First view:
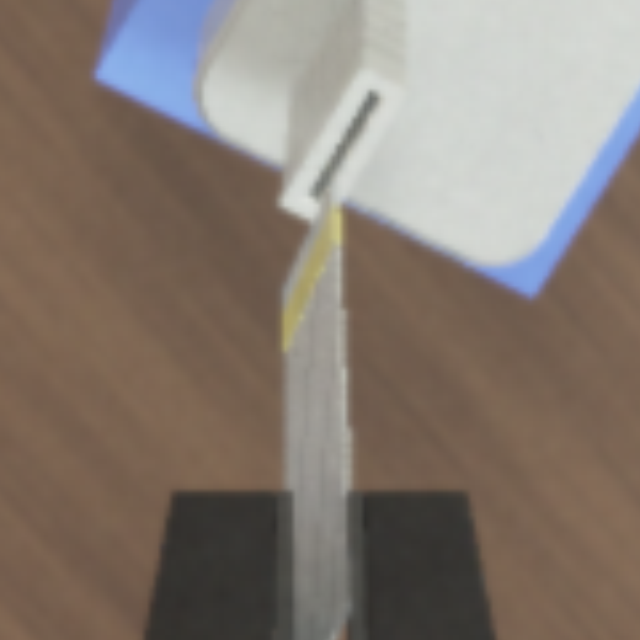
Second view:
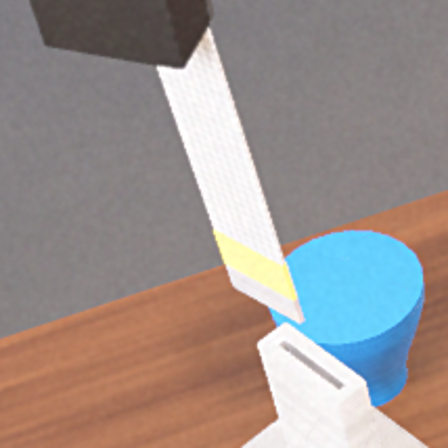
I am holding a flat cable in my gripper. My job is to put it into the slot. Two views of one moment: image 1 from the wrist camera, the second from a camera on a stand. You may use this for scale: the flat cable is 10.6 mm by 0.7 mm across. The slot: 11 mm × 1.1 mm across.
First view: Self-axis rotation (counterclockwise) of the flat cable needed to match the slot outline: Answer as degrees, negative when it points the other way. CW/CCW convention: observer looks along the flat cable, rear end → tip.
-7
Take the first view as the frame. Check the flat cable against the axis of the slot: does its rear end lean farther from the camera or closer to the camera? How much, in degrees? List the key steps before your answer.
Tip at [310, 237]
50 mm back along its center line: [319, 594]
If it were straight, that would be at [287, 583]
The difference has a component of 10.0 px farther from the camera
At about 13.14 px/mm, that's 10.0 / 13.14 = 0.8 mm
Its rear end leans asin(0.8 / 50) = 1° that way, so its tip points closer to the camera
Final answer: Farther, 1°
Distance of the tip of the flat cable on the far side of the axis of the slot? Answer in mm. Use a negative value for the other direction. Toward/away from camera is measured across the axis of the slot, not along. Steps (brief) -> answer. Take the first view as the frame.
The first view: tip at [310, 237], slot at [343, 148]
The second view: tip at [268, 303], slot at [311, 362]
Let g be the gap along the axis, d the offset away from the first view's camera, and s the offset to the right in the first view
s ≈ -2.3 mm
In the first view it looks 7.3 mm out along the axis: 0.43 g + 0.91 d + 0.01 s = 7.3
In the second view it looks 7.8 mm out along the axis: 0.68 g + 0.42 d - 0.6 s = 7.8
Solving: g = 6.3 mm, d = 5.1 mm
Final answer: 5.1
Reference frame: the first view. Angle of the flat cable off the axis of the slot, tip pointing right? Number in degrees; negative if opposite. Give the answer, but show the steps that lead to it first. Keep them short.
Tip at [310, 237]
50 mm back along its center line: [319, 594]
If it were straight, that would be at [287, 583]
The difference has a component of 32.9 px right
At about 15.18 px/mm, that's 32.9 / 15.18 = 2.2 mm
Its rear end leans asin(2.2 / 50) = 3° that way, so its tip points left
Final answer: -3
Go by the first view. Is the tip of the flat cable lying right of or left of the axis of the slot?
Left
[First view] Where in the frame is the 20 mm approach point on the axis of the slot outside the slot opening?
[338, 260]
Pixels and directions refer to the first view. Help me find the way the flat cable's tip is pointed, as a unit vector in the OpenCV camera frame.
[-0.01, -0.33, 0.94]
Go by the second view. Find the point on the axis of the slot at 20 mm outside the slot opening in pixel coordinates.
[279, 242]
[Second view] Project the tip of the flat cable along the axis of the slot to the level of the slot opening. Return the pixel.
[279, 340]
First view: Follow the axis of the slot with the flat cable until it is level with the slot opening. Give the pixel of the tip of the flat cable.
[313, 202]
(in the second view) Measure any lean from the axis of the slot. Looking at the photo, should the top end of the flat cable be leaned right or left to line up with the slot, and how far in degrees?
Right, 2°
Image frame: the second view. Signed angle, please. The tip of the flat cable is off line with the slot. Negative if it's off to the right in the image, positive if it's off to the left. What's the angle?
-2°
